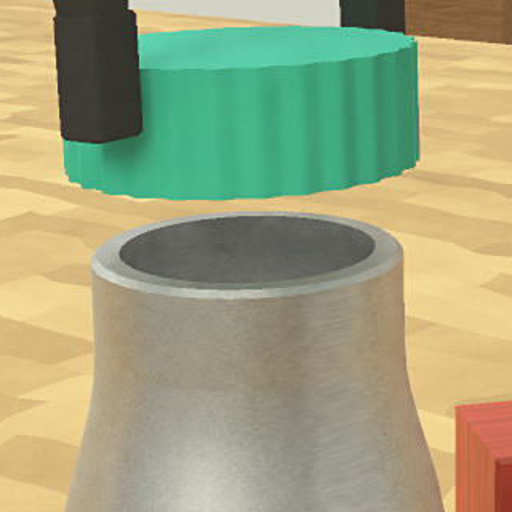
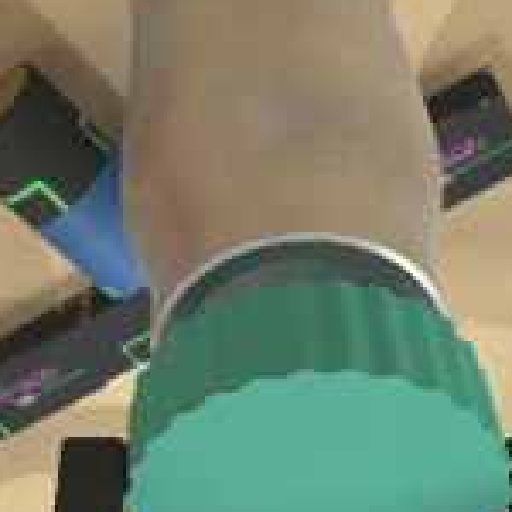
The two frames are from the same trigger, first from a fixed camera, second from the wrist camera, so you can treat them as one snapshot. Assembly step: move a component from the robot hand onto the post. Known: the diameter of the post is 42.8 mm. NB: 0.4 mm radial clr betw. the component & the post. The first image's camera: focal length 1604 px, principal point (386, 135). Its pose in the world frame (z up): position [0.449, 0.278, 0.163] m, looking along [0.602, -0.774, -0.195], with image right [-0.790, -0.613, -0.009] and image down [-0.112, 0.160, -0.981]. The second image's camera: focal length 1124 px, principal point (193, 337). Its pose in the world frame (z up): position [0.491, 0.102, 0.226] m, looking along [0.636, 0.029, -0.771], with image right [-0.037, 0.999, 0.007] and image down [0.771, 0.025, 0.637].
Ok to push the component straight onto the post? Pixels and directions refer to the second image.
Yes. It's lined up and straight, so push it straight on.
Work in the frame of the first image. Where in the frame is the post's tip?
(248, 246)
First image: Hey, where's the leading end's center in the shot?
(244, 163)
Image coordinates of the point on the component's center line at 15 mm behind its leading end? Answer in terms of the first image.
(239, 53)
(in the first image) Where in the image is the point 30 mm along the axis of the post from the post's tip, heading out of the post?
(242, 29)
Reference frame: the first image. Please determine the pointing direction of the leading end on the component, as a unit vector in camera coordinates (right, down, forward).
[0.03, 0.98, 0.17]
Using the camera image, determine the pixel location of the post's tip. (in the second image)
(300, 359)
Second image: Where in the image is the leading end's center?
(307, 418)
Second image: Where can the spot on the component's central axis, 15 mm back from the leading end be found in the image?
(316, 504)
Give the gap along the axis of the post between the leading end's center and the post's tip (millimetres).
11.7 mm
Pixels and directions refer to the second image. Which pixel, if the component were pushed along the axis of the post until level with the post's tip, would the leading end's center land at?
(300, 361)
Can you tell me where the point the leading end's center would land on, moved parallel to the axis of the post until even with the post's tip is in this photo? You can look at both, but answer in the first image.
(246, 246)
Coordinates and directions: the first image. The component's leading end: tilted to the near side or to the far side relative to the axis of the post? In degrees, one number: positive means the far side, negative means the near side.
-1
